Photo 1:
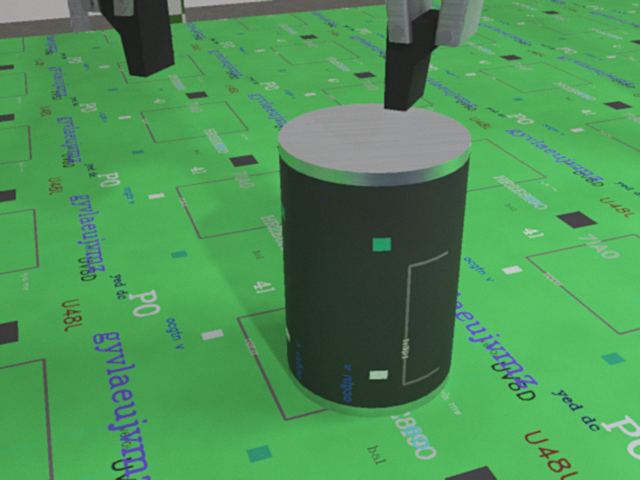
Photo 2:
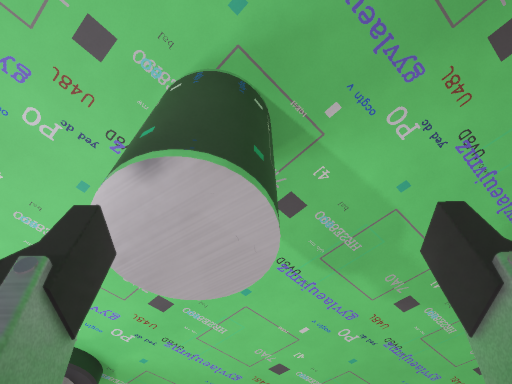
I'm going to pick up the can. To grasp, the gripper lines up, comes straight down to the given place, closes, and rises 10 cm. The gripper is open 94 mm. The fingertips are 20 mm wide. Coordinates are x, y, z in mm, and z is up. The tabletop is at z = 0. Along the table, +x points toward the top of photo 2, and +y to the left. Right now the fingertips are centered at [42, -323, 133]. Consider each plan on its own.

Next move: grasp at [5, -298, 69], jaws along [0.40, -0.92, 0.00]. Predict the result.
It's held firmly, and lifts cleanly.

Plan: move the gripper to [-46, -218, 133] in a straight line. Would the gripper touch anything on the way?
No.

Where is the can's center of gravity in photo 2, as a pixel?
[204, 168]

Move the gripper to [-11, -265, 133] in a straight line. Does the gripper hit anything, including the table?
No.

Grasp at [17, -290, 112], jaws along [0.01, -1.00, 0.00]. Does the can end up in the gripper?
No

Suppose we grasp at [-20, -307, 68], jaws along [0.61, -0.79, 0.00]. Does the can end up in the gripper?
No.
